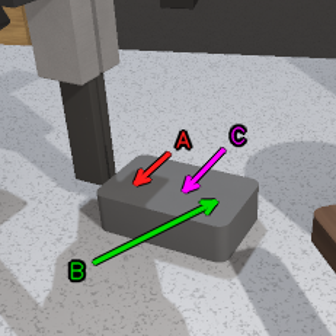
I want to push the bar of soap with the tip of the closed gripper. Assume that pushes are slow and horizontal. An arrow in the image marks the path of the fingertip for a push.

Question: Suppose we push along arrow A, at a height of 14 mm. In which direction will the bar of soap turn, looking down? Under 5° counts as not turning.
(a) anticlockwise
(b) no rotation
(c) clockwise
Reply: a
